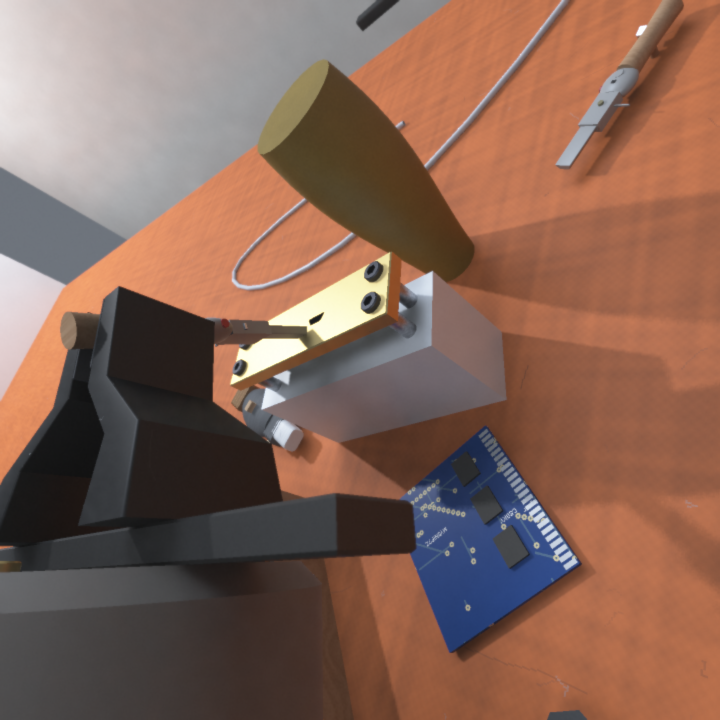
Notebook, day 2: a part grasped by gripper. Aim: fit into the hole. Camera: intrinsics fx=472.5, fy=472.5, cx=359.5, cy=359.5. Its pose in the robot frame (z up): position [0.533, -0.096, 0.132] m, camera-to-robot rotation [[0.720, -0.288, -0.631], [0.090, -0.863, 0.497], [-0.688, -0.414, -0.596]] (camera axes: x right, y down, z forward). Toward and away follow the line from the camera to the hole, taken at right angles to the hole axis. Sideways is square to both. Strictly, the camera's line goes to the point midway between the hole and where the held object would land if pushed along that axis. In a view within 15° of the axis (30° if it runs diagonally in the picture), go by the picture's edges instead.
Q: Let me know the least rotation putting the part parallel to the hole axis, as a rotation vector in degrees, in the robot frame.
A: [-29, -3, 0]
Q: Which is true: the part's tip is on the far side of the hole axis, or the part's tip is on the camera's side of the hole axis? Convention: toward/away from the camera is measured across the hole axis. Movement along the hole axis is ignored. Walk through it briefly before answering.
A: Leading end at (301, 333), hole at (315, 319)
Gap along the axis ≈ 0.7 mm
Pushed straight in, it lands at (303, 334)
Its miss has a component of 3.3 px away from the camera
Scale that way ≈ 1.55 px/mm
Offset = 3.3 / 1.55 = 2.1 mm
Answer: Far side
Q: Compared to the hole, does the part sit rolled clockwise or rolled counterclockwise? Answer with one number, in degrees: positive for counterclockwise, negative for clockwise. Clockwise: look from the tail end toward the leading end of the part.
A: 4
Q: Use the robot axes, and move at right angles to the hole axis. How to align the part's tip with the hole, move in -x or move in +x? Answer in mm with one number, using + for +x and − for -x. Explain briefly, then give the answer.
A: Move down in the image ≈ -6.1 mm, along [-0.62, -0.78, 0.00]
Move away from the camera ≈ -2.1 mm, along [-0.78, 0.62, 0.00]
x: -6.1 × -0.62 + -2.1 × -0.78 = 5.4 mm
Answer: 5.4
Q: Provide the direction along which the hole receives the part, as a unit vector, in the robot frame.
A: [0.00, 0.00, -1.00]
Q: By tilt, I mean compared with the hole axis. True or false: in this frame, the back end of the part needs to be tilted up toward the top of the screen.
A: True
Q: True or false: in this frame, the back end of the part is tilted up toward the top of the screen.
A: False
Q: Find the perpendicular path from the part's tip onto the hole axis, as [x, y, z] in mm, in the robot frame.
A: [5.4, 3.4, 0.0]
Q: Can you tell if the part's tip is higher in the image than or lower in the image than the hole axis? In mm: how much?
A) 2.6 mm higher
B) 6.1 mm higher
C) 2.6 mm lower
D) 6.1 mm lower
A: D
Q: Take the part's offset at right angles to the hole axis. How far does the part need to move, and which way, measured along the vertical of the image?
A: 6.1 mm toward the top
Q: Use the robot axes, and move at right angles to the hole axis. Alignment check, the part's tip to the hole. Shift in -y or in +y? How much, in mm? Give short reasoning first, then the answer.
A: Move down in the image ≈ -6.1 mm, along [-0.62, -0.78, 0.00]
Move away from the camera ≈ -2.1 mm, along [-0.78, 0.62, 0.00]
y: -6.1 × -0.78 + -2.1 × 0.62 = 3.5 mm
Answer: 3.5 mm +y
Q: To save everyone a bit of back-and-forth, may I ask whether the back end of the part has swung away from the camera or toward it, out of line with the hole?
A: Toward
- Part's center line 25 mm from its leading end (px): (237, 332)
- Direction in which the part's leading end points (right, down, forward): [0.60, -0.04, 0.80]
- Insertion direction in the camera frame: [0.69, 0.41, 0.60]
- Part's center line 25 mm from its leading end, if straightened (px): (235, 294)
